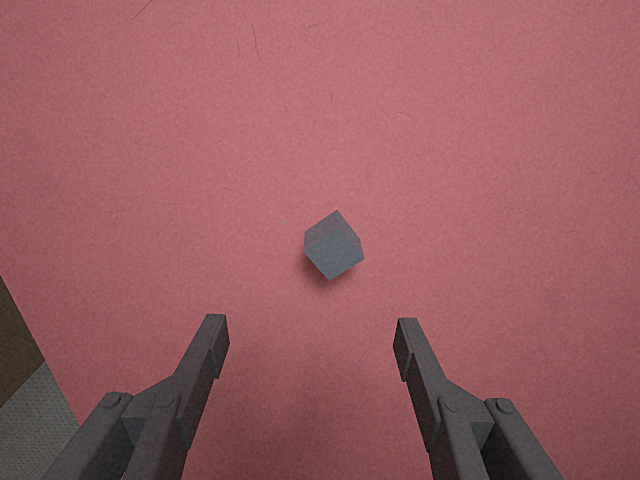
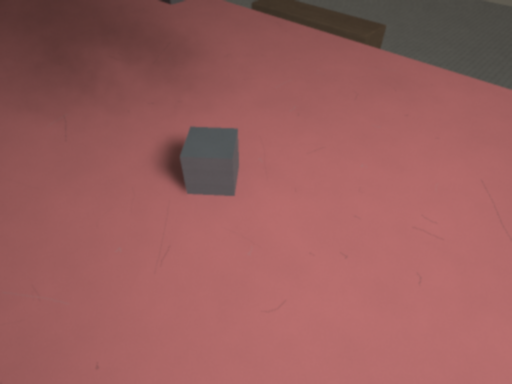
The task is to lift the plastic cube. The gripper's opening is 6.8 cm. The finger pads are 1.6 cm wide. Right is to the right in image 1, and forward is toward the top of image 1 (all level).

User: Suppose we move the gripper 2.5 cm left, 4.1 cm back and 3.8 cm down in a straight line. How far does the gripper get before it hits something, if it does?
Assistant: All the way
